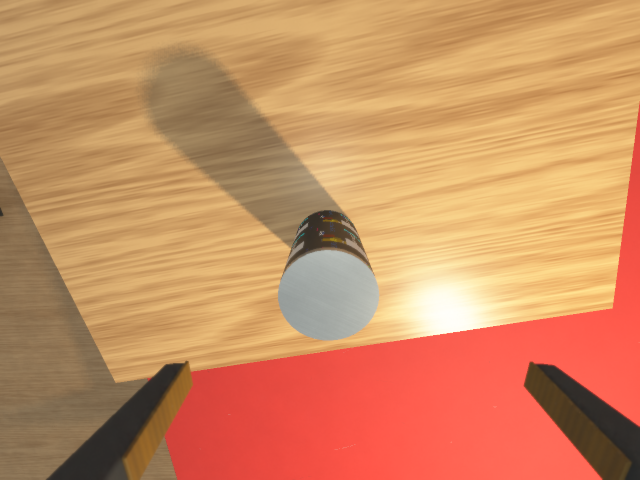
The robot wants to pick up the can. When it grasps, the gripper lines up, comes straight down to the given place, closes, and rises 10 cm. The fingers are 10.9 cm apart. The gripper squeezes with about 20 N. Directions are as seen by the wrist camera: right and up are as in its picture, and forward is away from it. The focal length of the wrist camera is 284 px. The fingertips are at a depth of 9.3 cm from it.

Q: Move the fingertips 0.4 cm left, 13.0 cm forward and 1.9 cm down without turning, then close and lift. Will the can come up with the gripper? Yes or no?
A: No

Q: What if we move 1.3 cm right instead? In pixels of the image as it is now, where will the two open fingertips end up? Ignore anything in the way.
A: [229, 373] and [565, 374]

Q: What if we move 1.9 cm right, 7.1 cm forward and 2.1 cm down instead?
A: [279, 351] and [468, 351]

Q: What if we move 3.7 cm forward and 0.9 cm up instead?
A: [227, 315] and [466, 315]

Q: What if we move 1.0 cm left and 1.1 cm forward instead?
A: [177, 358] and [475, 359]

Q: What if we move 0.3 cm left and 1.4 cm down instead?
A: [183, 416] and [518, 418]

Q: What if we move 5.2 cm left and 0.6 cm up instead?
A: [32, 353] and [365, 354]

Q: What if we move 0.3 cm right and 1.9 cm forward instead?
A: [221, 350] and [500, 350]
